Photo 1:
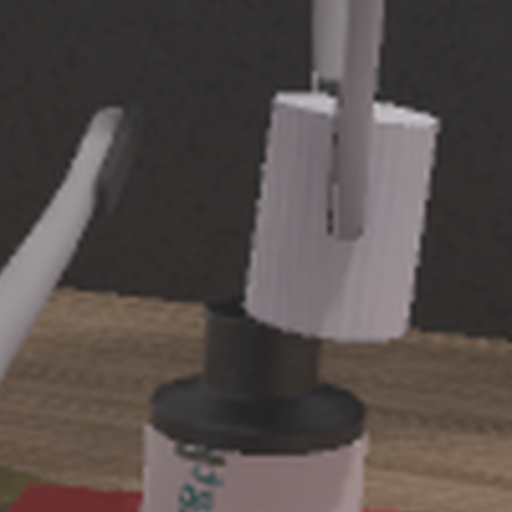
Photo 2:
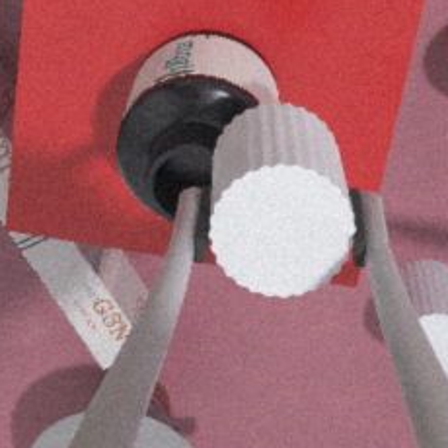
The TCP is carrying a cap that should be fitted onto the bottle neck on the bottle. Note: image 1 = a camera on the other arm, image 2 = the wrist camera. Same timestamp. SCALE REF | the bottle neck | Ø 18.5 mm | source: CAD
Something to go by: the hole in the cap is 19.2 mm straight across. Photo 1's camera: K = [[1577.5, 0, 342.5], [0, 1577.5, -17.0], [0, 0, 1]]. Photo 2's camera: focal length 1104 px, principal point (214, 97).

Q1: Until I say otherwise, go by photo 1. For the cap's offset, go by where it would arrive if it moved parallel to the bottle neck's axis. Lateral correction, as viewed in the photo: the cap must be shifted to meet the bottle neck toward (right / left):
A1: Left

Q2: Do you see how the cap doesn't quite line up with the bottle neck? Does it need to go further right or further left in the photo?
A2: It needs to go further left.

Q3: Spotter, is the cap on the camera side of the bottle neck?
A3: Yes

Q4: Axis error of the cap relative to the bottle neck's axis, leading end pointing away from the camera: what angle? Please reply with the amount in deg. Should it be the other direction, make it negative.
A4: 2

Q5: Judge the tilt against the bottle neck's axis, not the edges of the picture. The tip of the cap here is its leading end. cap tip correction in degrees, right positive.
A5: 5

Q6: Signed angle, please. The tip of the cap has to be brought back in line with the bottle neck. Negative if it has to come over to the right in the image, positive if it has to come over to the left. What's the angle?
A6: -5°
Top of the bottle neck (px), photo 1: (264, 309)
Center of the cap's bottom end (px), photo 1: (325, 316)
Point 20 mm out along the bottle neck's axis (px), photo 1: (273, 181)
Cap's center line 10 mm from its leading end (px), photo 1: (335, 249)
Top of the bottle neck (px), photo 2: (190, 187)
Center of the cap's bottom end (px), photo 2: (276, 161)
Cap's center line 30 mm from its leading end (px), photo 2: (281, 230)
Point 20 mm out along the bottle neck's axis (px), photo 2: (181, 239)
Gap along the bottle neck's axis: 2.9 mm
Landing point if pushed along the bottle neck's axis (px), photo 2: (276, 155)
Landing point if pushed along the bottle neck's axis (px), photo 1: (324, 336)

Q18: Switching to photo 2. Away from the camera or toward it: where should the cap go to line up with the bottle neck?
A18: Away from it

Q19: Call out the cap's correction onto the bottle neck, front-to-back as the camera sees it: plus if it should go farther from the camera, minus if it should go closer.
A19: +8.9 mm
